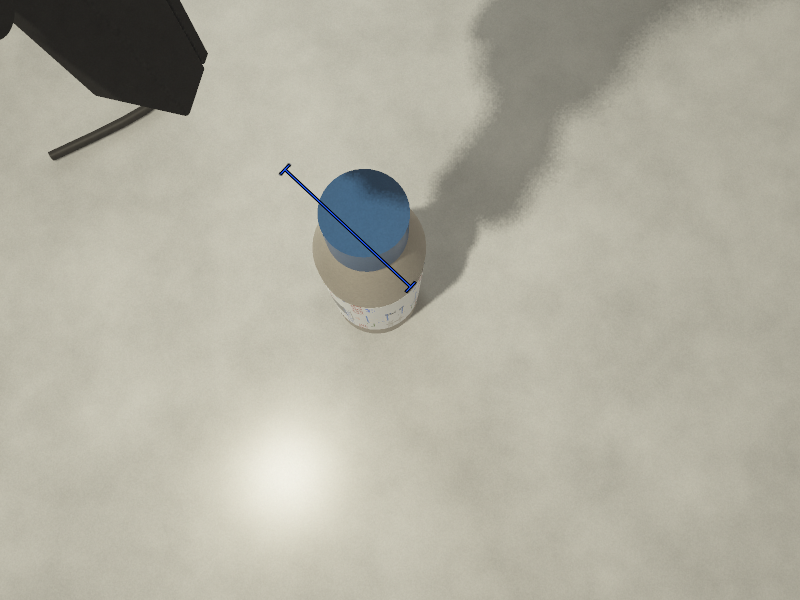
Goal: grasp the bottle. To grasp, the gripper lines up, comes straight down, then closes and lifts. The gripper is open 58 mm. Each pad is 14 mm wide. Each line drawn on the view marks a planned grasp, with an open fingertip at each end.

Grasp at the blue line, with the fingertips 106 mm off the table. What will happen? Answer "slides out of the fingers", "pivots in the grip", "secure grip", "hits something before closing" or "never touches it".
secure grip
